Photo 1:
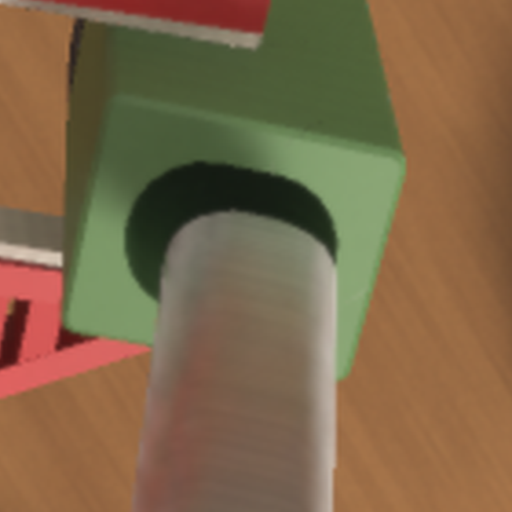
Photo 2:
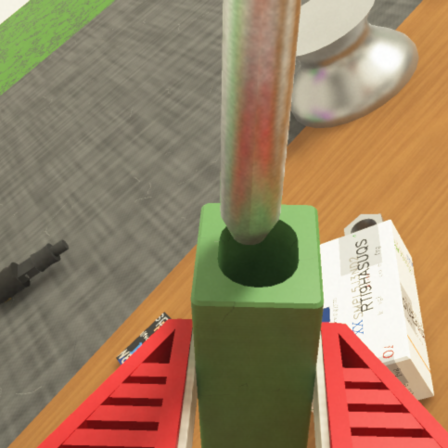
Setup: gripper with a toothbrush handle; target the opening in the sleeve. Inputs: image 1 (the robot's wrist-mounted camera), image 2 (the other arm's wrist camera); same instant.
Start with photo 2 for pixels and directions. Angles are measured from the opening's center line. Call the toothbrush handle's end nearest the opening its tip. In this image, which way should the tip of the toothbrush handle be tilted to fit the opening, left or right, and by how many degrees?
Right, 2 degrees

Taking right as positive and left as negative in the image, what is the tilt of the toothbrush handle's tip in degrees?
-2°

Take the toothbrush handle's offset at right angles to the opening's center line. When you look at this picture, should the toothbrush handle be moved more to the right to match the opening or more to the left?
right

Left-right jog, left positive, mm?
-1.2 mm

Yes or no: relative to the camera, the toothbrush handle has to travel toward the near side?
Yes

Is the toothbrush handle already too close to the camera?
No

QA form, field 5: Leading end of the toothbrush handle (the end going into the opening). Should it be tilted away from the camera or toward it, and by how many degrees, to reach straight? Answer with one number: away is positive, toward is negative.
-4°

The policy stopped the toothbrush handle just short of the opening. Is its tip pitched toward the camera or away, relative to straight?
Its tip is pitched away from the camera.
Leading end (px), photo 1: [251, 248]
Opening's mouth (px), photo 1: [231, 245]
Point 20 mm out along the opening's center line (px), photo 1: [244, 388]
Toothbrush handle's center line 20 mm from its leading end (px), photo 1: [240, 401]
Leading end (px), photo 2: [249, 226]
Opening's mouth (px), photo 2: [258, 249]
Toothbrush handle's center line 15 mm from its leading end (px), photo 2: [255, 121]
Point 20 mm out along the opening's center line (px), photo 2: [261, 101]
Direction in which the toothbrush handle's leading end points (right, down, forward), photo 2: [-0.04, 0.68, 0.73]
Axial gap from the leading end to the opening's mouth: 2.8 mm
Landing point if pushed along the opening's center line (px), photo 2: [248, 244]
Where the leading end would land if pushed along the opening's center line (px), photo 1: [249, 230]

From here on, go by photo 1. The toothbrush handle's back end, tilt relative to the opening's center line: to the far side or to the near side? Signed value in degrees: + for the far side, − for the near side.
1
